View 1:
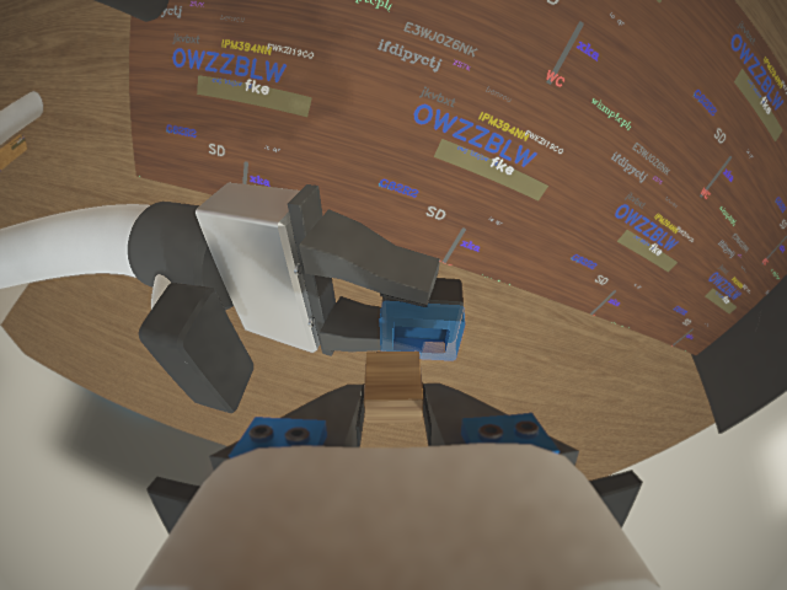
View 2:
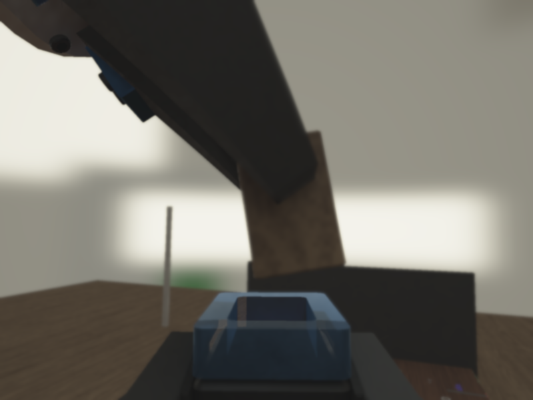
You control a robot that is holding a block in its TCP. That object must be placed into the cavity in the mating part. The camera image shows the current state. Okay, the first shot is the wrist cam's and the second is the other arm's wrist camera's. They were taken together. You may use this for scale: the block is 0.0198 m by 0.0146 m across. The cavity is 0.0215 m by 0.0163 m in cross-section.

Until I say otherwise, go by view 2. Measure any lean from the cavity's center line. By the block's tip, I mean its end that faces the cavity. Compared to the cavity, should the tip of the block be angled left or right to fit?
Left.
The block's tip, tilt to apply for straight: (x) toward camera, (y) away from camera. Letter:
y
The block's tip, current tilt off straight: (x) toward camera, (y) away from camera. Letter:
x
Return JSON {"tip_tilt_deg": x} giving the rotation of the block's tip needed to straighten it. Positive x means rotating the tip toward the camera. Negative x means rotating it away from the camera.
{"tip_tilt_deg": -4.7}
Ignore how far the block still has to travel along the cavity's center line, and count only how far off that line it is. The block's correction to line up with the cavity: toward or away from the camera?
Away
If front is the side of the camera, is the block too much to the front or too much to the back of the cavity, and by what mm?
Too much to the front, 9.8 mm.
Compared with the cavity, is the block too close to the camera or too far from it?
Too close
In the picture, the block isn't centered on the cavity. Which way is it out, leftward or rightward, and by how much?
Rightward, 4.7 mm
